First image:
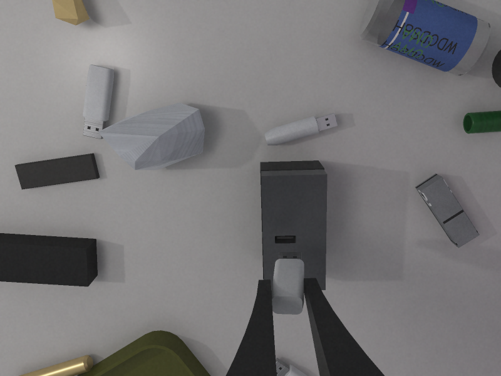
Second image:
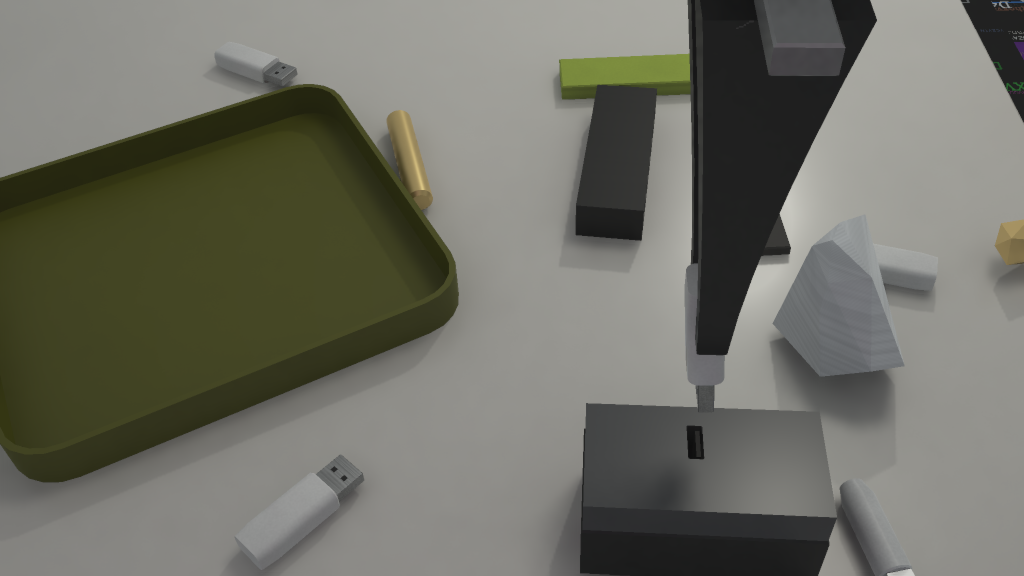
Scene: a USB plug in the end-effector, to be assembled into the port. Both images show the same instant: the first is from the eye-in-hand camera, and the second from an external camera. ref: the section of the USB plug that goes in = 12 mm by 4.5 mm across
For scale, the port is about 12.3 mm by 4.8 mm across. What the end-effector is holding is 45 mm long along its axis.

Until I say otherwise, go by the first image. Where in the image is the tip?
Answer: (290, 255)
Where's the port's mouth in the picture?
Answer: (285, 239)
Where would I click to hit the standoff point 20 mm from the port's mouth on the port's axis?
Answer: (287, 253)
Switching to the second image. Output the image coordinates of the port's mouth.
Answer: (695, 442)
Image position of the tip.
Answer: (704, 397)
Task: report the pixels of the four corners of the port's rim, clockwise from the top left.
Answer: (686, 425), (702, 426), (704, 459), (688, 458)
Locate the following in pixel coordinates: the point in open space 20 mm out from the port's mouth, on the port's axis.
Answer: (701, 402)
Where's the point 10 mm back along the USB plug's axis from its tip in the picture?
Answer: (704, 373)
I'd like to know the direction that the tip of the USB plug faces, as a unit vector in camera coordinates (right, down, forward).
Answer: [0.12, 0.76, 0.64]
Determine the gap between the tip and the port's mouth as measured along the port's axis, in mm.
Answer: 24
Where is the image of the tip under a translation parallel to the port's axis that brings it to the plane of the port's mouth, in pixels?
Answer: (696, 445)
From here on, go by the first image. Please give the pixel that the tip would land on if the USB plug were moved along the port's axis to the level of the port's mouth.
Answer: (287, 239)
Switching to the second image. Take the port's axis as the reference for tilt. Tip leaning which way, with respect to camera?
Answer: Toward the camera.
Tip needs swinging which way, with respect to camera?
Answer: Away from the camera.
